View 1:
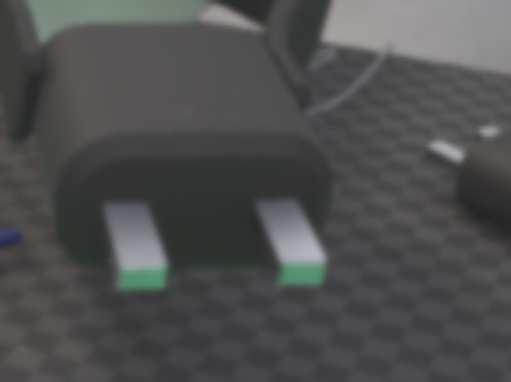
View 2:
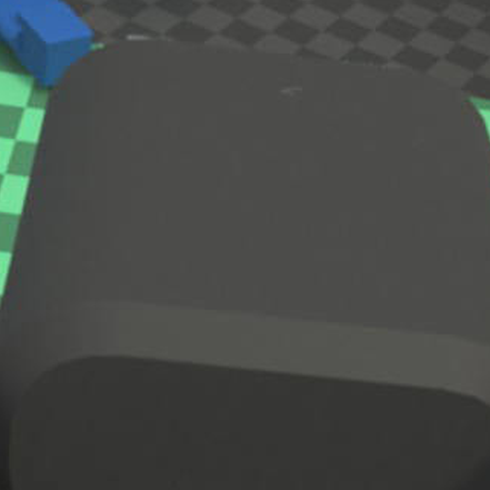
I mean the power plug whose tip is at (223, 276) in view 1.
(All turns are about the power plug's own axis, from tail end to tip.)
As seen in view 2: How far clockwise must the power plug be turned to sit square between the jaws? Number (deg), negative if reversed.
-8

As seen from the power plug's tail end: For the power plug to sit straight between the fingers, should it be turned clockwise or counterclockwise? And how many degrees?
8 degrees counterclockwise

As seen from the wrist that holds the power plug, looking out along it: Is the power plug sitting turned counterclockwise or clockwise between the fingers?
Clockwise
